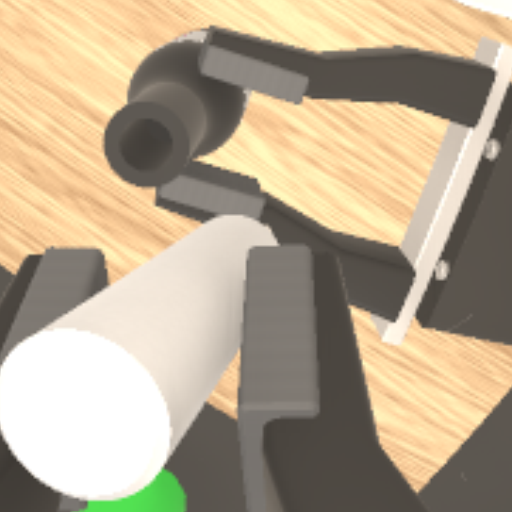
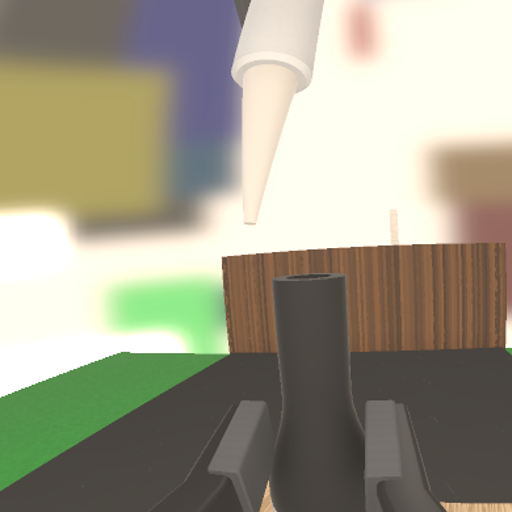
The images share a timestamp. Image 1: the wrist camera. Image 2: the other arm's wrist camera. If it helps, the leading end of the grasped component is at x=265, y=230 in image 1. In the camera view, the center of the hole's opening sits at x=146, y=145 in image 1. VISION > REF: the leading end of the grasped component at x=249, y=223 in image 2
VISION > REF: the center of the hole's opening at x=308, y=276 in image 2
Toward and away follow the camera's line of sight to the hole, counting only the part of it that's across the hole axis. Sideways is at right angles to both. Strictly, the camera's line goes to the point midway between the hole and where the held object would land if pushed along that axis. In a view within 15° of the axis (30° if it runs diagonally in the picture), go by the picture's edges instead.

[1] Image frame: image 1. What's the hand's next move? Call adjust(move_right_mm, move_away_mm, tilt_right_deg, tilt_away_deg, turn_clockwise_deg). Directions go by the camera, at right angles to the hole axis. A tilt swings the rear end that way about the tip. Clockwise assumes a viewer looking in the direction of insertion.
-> adjust(-27.4, -2.7, 10, 5, 0)
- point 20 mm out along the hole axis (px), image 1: x=124, y=169
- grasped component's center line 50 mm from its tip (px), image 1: x=198, y=300
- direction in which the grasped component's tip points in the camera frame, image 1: [0.17, 0.04, 0.99]
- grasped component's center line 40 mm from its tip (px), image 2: x=280, y=32
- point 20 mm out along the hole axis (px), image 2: x=304, y=191
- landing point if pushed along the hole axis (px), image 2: x=254, y=293
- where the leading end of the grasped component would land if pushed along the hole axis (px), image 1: x=267, y=212
